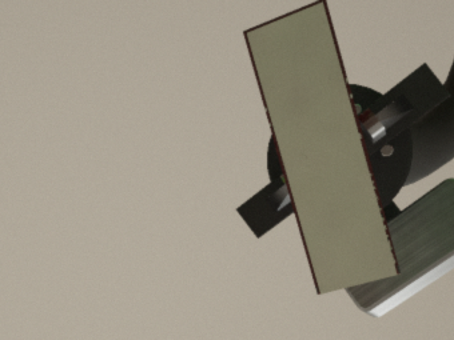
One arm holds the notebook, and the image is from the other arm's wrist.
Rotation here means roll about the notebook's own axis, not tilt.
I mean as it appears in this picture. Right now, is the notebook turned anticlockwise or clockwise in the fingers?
Clockwise
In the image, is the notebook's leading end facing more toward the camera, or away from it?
Toward
